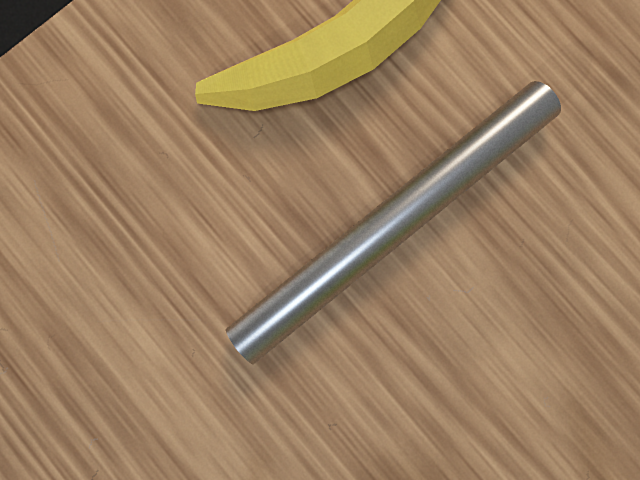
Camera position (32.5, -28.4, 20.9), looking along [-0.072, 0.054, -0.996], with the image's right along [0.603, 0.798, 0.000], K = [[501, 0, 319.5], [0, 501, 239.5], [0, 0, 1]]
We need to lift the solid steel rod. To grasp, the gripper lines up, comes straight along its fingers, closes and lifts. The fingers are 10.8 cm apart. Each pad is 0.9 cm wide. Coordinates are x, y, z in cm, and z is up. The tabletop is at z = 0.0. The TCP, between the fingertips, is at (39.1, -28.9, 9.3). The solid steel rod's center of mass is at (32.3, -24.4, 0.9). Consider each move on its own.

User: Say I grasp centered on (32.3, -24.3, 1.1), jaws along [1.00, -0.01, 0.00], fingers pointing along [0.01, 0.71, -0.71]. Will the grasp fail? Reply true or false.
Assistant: false

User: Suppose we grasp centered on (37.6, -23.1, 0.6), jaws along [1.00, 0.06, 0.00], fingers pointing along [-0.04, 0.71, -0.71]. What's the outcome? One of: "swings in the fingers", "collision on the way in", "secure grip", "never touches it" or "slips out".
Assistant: collision on the way in

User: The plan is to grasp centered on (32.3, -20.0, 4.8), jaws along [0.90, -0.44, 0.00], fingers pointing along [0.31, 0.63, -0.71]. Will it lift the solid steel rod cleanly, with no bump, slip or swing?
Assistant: No.

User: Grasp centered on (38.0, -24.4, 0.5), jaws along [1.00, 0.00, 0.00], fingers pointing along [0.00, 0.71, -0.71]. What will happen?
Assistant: A finger hits the solid steel rod on the way in.

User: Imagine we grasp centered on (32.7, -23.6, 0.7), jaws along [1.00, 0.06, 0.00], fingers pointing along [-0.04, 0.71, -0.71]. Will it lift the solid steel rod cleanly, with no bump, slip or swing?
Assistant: Yes.

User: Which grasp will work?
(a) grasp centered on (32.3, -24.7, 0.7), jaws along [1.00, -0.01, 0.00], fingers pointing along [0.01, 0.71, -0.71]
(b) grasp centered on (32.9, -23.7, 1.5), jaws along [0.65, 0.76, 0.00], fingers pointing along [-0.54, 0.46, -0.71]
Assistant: (a)
